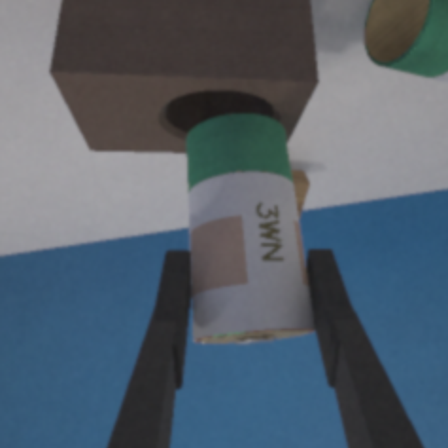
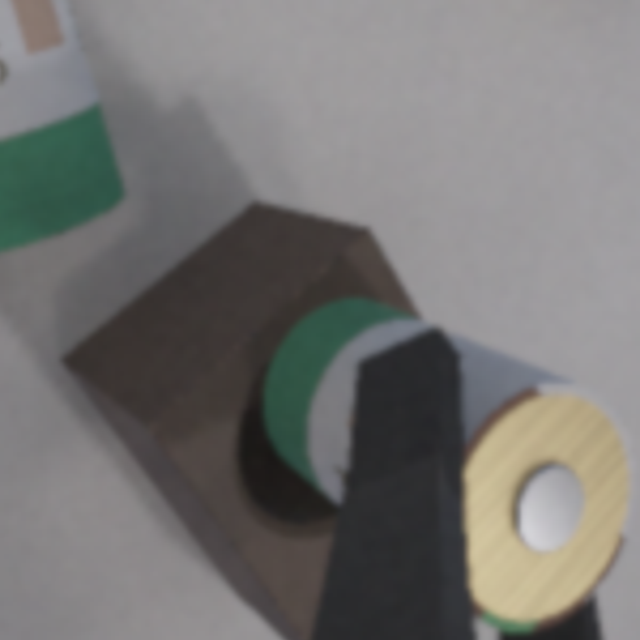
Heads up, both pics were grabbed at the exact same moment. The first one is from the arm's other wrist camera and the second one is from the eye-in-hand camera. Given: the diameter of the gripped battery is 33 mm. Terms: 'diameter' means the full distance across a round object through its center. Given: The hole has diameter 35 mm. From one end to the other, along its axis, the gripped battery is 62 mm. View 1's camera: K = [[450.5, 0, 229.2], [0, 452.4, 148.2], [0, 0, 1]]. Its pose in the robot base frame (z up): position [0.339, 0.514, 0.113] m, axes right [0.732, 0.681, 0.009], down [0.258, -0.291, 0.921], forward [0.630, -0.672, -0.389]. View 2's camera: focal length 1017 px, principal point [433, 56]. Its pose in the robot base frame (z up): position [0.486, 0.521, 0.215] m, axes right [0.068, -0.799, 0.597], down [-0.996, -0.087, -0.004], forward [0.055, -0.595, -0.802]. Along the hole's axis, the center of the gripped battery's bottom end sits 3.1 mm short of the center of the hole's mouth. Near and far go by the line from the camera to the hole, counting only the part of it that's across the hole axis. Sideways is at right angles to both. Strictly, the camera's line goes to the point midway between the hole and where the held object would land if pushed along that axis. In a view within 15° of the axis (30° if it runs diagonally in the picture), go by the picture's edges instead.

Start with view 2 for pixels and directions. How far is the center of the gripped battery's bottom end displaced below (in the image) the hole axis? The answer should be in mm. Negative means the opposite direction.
-8.5
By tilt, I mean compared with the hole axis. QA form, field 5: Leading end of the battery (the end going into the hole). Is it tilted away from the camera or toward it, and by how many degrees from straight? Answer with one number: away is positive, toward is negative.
5°
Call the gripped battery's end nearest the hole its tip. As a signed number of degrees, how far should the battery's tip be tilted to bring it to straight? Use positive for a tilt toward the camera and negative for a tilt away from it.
+5°
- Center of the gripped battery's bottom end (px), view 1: [235, 138]
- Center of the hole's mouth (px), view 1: [219, 120]
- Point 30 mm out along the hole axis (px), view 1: [219, 212]
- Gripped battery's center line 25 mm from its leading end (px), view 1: [242, 210]
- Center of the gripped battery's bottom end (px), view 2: [346, 387]
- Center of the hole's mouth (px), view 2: [326, 431]
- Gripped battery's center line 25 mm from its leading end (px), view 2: [413, 427]
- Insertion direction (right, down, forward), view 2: [-0.60, 0.00, 0.80]
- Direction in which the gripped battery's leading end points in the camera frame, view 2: [-0.52, 0.01, 0.86]
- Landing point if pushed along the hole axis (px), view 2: [337, 383]
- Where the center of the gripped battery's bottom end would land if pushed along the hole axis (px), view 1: [235, 130]
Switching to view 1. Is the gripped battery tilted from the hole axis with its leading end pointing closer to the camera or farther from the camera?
Farther
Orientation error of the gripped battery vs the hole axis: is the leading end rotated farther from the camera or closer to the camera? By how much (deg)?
4 deg farther
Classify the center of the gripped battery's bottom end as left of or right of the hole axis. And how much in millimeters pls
5.3 mm right
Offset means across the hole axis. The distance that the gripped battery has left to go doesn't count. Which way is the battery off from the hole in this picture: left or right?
right
